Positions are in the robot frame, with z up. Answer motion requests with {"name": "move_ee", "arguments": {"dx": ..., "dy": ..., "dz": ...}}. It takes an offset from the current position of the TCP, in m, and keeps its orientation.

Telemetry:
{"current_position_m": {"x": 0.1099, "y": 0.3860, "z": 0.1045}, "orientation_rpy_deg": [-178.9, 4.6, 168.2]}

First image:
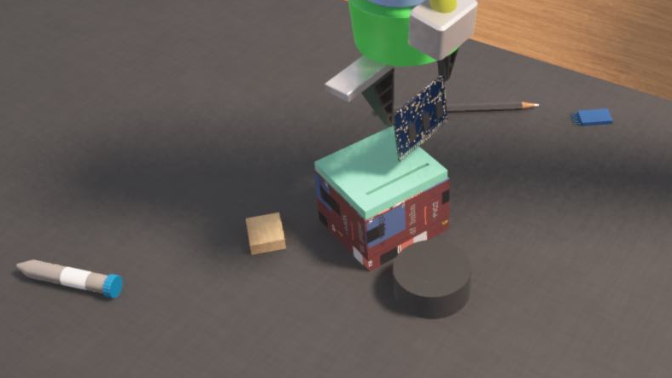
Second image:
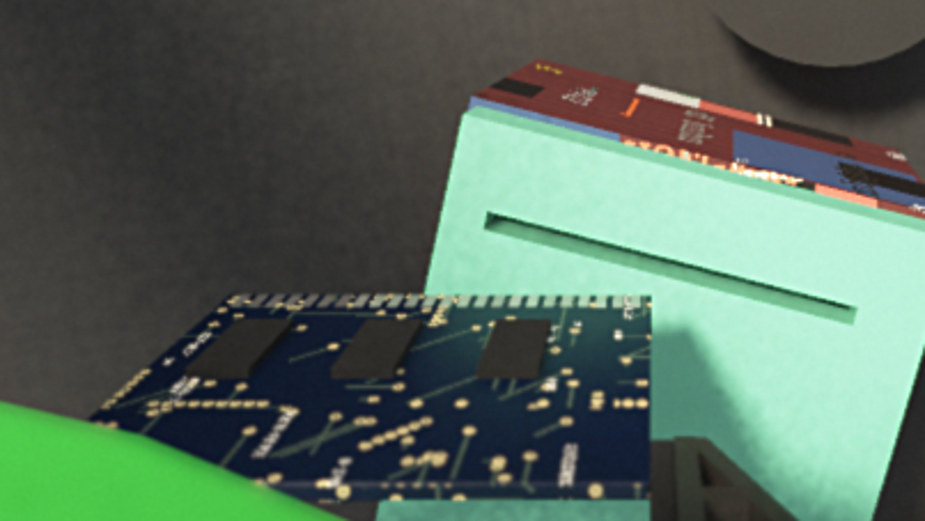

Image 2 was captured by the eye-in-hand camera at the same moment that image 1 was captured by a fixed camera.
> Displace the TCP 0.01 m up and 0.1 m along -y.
{"name": "move_ee", "arguments": {"dx": 0.0000, "dy": -0.1000, "dz": 0.0100}}

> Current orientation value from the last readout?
[-178.9, 4.6, 168.2]
